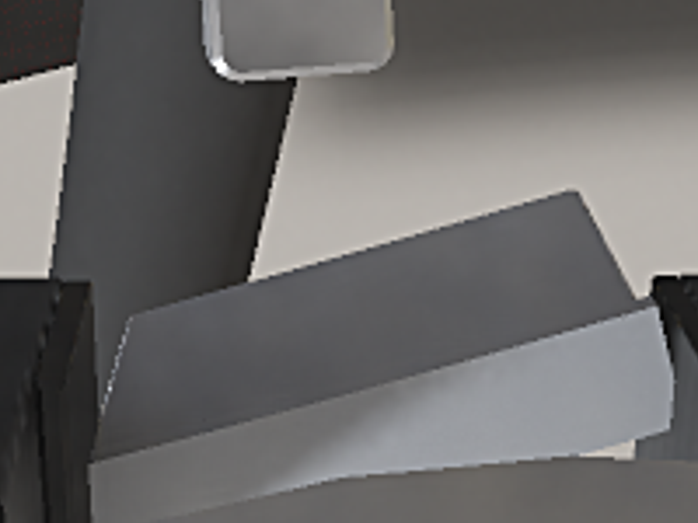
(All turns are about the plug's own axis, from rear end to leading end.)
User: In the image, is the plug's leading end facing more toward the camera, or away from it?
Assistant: away
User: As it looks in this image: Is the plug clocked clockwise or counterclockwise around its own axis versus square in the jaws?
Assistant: counterclockwise
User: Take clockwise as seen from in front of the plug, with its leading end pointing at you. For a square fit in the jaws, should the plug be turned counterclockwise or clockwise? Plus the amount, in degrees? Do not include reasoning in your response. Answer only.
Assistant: counterclockwise, 17 degrees
